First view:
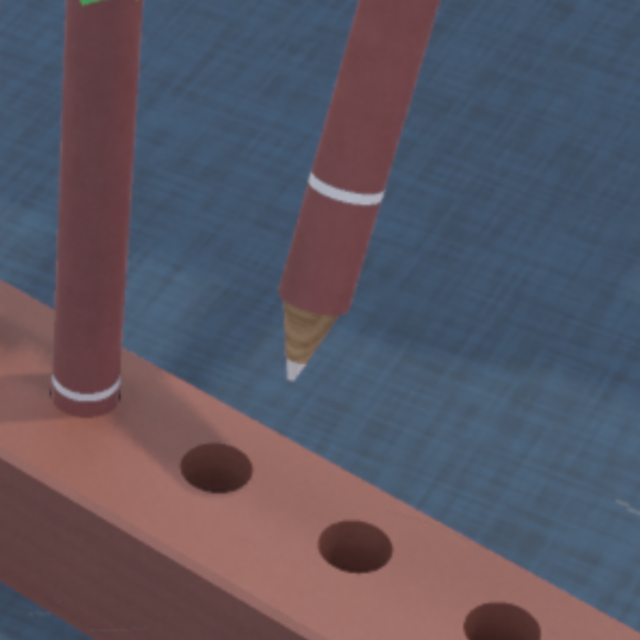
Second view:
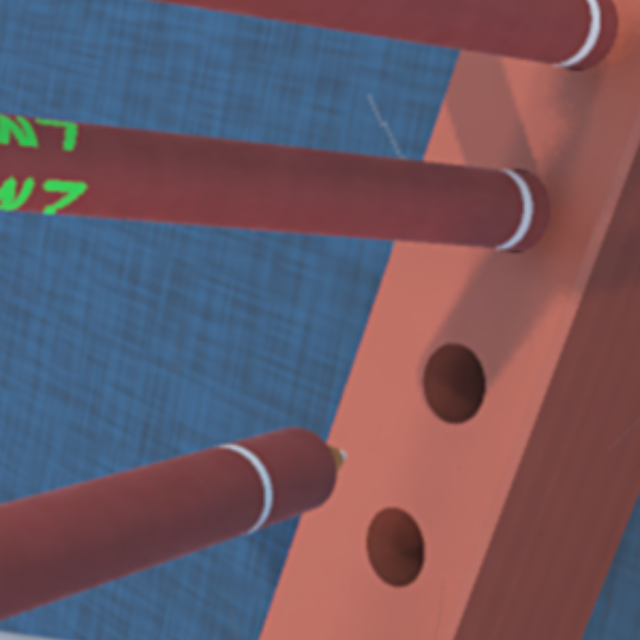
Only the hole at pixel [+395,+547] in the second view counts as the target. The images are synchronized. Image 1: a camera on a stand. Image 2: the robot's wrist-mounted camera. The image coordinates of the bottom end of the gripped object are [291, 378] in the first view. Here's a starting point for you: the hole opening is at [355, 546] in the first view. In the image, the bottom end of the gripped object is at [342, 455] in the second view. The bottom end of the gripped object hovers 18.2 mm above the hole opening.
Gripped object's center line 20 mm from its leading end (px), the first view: [332, 234]
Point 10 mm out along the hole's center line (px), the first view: [364, 491]
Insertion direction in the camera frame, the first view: [0.00, 0.68, 0.73]
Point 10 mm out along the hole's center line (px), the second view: [335, 549]
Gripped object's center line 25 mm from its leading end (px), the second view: [236, 488]
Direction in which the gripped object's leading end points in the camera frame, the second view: [0.64, 0.00, 0.77]
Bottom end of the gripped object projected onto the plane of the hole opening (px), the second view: [453, 454]
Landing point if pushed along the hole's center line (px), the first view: [278, 480]

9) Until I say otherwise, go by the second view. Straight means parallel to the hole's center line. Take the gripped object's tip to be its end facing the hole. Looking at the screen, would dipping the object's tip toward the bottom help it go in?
Yes

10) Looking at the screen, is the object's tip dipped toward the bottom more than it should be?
No

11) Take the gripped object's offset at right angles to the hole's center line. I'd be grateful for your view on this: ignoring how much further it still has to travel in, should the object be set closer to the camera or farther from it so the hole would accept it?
farther

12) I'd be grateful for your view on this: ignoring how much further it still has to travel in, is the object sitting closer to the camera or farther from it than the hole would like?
closer

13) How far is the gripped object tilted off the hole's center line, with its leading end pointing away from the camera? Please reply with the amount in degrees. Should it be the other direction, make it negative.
18.9

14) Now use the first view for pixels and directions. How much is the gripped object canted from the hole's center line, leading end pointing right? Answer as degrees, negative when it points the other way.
-7.7

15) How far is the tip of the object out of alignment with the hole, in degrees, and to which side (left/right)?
7.7 degrees, left

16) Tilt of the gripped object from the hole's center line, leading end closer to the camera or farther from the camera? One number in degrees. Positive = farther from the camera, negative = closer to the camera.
-19.1

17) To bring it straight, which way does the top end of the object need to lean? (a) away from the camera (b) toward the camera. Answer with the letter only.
b
